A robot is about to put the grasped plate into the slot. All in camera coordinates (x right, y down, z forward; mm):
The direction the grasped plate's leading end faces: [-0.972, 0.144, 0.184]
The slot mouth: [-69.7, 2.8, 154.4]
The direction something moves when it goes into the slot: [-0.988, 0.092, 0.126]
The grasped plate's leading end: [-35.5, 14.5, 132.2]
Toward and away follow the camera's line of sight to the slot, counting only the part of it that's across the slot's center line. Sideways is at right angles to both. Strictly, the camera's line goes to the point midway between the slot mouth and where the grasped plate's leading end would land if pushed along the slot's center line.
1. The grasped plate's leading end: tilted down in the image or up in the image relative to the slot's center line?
Down
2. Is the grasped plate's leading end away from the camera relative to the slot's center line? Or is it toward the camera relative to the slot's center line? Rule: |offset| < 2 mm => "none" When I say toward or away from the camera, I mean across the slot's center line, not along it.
Toward
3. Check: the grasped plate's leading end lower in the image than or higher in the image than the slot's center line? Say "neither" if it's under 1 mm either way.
Lower
